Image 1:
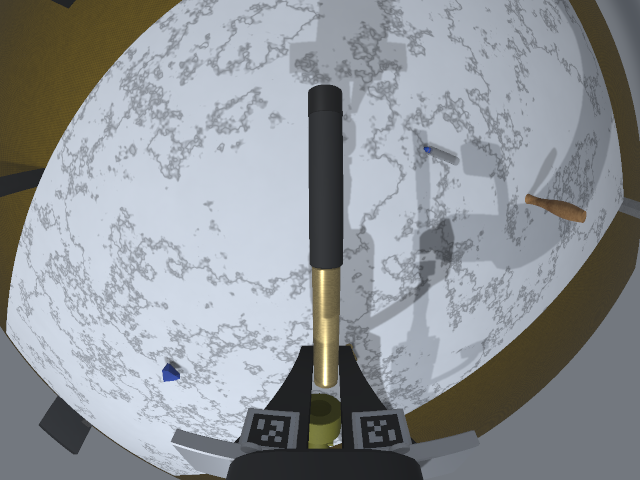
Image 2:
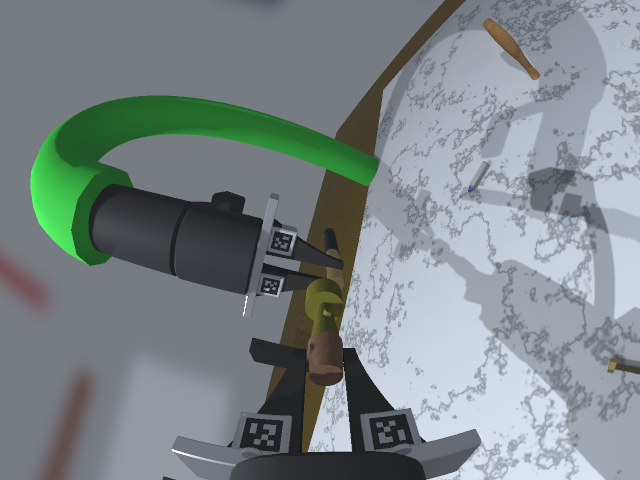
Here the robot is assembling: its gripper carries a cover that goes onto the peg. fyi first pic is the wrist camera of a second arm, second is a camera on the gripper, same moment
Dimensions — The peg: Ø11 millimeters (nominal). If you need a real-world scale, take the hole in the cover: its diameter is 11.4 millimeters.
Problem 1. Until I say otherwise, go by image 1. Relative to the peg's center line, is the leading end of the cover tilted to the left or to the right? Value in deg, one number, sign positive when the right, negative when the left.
+1

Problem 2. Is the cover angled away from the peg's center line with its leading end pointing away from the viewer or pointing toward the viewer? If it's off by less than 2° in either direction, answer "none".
none

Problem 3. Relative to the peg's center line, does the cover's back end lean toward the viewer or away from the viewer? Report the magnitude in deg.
0°

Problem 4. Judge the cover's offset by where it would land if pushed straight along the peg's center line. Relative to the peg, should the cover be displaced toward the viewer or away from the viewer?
Away from the viewer
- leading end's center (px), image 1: (319,407)
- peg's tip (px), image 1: (325,382)
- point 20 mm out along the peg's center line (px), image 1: (325,409)
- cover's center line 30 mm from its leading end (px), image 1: (318,442)
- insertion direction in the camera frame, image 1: [-0.01, -0.99, -0.15]
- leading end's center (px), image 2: (323,293)
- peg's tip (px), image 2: (335,284)
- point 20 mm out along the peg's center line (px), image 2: (337,300)
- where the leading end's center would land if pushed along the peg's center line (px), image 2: (323,285)
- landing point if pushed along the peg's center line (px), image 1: (319,392)

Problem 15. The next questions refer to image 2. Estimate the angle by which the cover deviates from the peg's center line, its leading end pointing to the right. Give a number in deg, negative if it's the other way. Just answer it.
0
